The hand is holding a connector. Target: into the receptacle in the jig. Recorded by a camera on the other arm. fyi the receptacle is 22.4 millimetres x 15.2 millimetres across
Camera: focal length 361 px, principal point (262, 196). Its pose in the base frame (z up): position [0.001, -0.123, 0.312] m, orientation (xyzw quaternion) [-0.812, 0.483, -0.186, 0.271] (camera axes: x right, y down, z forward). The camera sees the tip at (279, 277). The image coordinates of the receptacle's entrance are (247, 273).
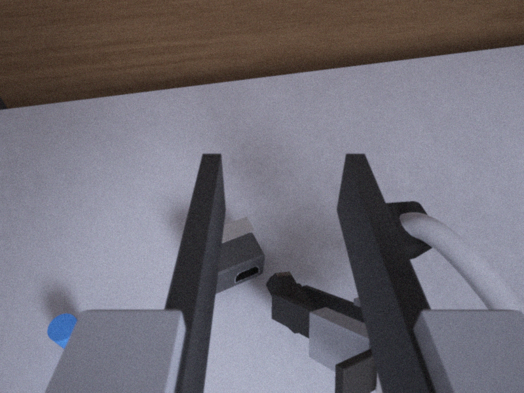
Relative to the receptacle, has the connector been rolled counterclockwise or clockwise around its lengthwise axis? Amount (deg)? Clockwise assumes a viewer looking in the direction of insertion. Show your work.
Across its tip, its midline runs from (268, 279) to (289, 276)
Matched to the receptacle, that would run from (267, 282) to (290, 273)
So it's rolled about 25° clockwise
Answer: 25° clockwise
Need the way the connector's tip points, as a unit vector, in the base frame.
[0.61, 0.78, -0.13]
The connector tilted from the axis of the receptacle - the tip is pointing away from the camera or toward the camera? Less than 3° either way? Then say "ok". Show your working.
If it were straight, the connector would be seen about 69° from end-on
It's seen about 61° from end-on
Its rear end leans 69 - 61 = 8° toward the camera, so its tip points away from the camera
Answer: Away
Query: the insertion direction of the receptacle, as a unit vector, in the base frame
[0.59, 0.80, 0.00]
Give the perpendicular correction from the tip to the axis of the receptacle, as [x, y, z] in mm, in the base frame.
[-18.8, 13.8, -1.2]
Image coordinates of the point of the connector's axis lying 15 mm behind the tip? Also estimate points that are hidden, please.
(286, 291)
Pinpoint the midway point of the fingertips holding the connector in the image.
(288, 300)
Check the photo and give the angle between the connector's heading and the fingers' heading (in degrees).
36
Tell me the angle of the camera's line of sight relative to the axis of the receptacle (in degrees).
66
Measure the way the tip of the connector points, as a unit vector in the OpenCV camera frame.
[-0.41, -0.64, 0.65]
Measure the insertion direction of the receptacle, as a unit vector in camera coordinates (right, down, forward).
[-0.44, -0.72, 0.54]
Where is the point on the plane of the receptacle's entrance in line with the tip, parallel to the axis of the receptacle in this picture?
(271, 263)
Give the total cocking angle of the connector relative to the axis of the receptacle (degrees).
8
